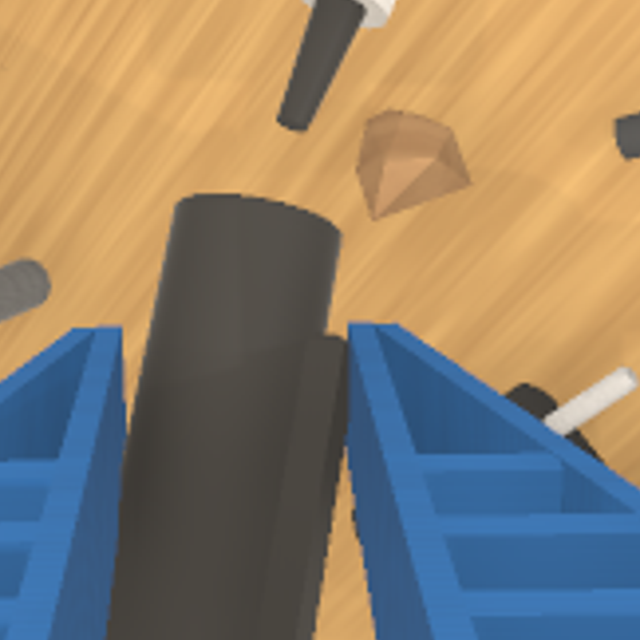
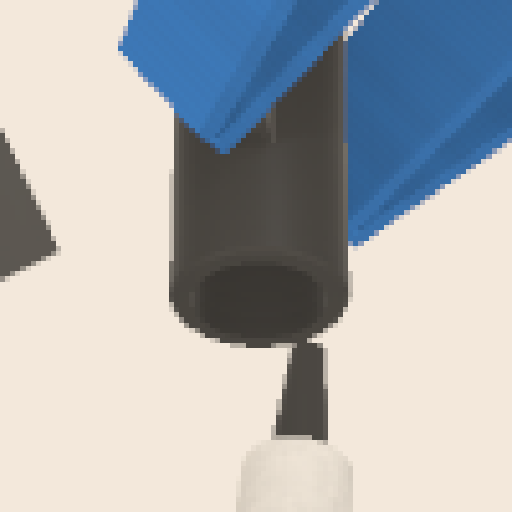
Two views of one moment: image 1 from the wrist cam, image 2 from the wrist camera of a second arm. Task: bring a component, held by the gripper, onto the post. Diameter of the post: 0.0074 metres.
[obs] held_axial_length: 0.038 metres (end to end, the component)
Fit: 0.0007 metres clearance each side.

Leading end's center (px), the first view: (258, 219)
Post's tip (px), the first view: (291, 125)
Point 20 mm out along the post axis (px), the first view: (177, 403)
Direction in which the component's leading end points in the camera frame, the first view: [0.19, -0.94, 0.28]
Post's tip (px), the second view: (307, 352)
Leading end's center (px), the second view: (259, 302)
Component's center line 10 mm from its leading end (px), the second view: (260, 176)
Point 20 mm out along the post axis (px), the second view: (327, 135)
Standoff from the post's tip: 5.9 mm
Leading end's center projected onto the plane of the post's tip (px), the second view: (251, 370)
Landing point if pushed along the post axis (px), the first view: (290, 142)

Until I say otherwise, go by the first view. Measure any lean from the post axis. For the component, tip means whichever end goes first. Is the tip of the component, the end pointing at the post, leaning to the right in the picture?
No

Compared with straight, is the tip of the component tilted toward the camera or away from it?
The tip is tilted 2° away from the camera.

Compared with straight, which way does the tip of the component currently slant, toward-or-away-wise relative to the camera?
Away from the camera

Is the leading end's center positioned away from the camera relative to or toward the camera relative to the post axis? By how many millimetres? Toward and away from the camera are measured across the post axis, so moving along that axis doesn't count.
Away, 4.0 mm

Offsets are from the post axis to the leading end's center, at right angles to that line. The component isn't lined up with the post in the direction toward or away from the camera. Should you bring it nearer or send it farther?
Nearer

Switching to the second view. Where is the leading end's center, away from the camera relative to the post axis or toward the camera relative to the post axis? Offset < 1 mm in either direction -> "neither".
Away

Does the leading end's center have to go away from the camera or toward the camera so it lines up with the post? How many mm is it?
Toward, 2.2 mm

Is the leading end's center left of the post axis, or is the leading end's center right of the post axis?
Left

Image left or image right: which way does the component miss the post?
Image left
